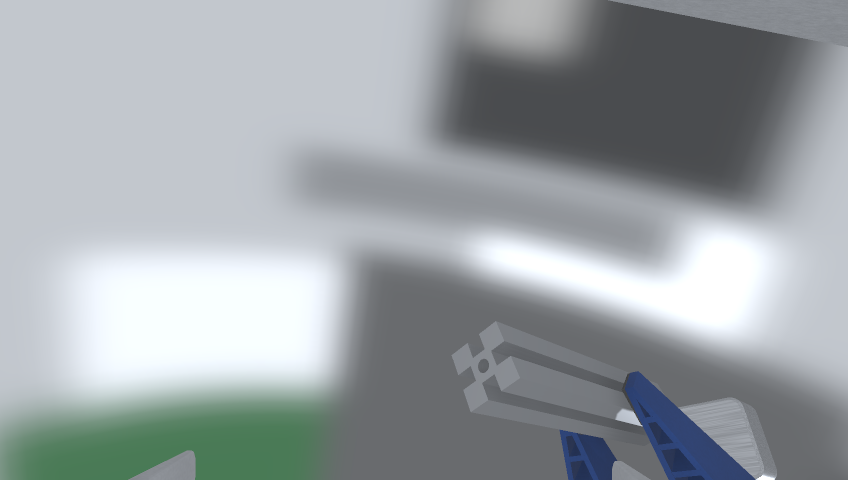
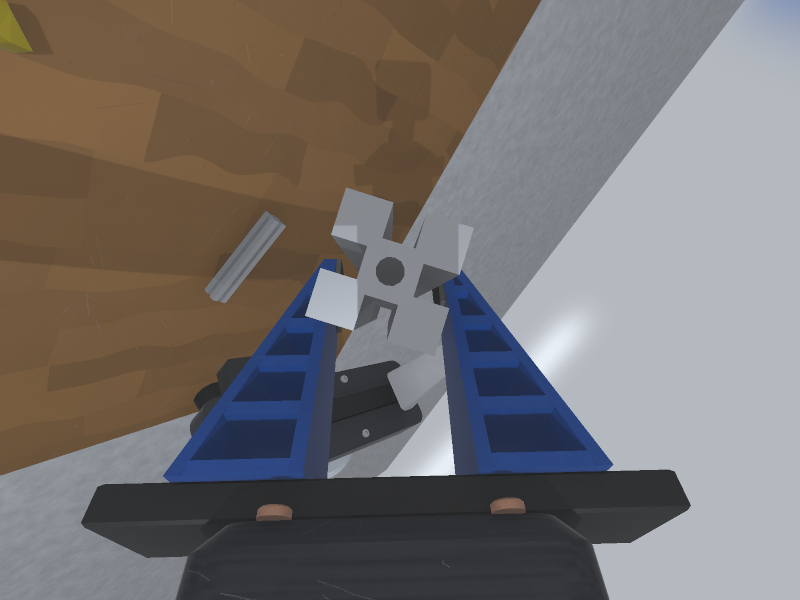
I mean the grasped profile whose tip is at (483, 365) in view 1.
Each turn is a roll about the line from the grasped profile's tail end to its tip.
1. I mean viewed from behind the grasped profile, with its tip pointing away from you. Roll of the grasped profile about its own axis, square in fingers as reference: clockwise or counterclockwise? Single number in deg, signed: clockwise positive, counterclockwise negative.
18
